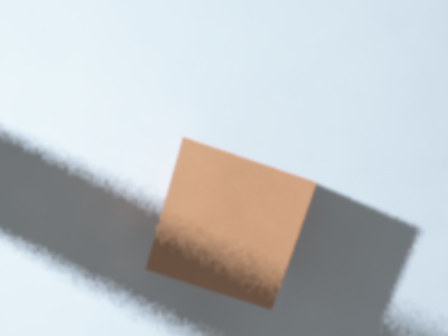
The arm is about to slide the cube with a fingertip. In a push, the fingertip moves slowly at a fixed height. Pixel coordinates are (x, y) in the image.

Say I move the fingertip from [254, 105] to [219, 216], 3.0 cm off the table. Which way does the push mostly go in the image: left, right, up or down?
down

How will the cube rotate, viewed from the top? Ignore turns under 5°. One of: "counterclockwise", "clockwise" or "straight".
counterclockwise
